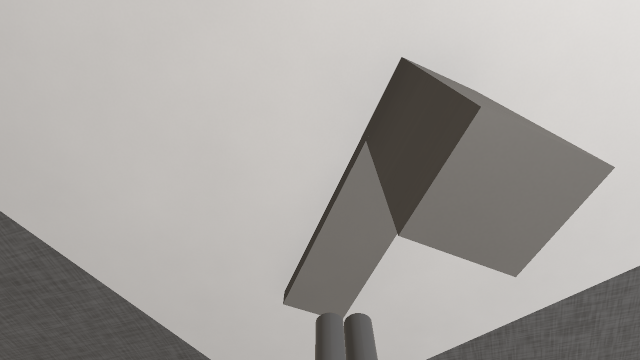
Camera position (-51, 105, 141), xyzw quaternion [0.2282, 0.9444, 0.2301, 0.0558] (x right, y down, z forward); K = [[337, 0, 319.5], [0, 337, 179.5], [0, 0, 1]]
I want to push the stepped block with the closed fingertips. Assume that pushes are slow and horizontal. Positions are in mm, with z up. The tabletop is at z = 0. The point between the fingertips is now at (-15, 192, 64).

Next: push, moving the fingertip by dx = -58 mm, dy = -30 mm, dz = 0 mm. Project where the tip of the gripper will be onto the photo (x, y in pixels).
(497, 186)

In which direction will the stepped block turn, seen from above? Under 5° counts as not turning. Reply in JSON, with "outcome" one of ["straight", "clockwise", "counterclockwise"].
{"outcome": "straight"}

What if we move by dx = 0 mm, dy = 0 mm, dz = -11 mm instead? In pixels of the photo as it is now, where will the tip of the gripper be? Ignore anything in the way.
(341, 301)

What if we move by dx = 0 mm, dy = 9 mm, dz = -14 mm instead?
(351, 309)

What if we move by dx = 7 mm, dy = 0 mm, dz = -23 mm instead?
(323, 283)

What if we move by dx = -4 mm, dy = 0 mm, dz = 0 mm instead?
(354, 322)
